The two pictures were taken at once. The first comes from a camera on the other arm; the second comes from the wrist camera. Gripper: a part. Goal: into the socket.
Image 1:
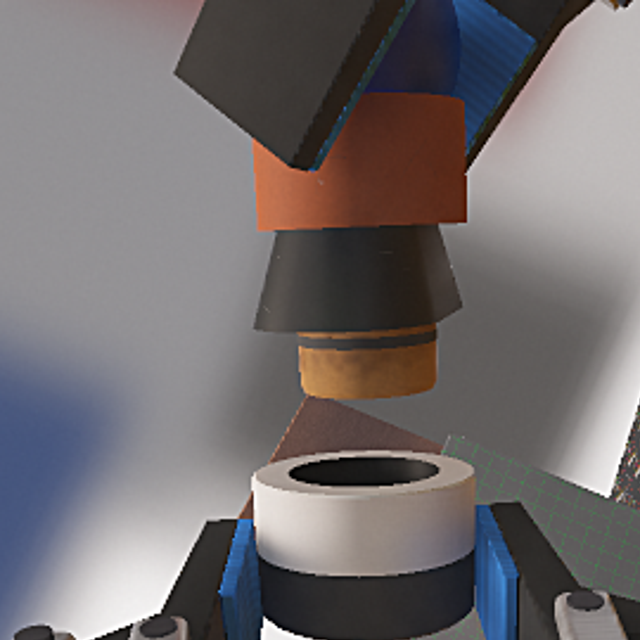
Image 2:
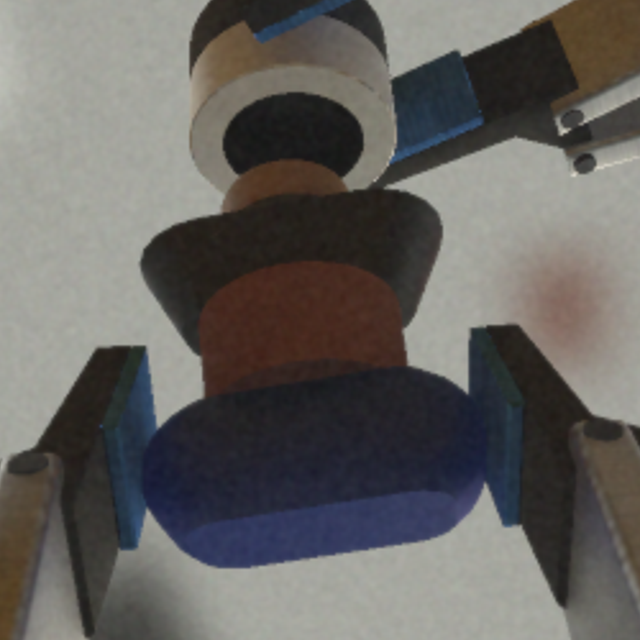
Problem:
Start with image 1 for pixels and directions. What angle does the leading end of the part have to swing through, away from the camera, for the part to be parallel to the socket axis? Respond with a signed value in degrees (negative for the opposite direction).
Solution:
-3
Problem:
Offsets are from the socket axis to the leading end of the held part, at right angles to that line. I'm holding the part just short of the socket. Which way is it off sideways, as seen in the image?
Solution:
Right.
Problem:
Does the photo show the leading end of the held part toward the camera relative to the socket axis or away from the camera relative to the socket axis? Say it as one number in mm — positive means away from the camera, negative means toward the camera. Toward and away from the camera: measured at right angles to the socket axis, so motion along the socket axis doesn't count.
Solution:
1.5
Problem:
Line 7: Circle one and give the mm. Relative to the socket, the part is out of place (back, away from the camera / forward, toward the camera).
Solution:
Back, away from the camera, 1.5 mm
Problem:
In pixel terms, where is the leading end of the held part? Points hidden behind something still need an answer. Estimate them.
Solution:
(369, 388)
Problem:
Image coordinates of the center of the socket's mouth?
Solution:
(364, 470)
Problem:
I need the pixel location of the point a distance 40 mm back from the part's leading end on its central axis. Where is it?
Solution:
(358, 119)
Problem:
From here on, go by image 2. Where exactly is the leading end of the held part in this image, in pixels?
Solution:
(286, 202)
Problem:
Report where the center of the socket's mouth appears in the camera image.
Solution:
(293, 145)
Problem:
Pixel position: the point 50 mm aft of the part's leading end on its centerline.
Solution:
(316, 463)
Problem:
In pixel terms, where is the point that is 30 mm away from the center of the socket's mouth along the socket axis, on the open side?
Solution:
(301, 282)
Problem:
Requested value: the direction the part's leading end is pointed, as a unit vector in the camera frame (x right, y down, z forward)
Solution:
[-0.11, -0.88, 0.47]
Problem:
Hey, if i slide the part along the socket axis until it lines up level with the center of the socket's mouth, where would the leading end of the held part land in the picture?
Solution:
(283, 143)
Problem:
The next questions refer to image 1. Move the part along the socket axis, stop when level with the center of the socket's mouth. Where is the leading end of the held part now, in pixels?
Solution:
(371, 468)
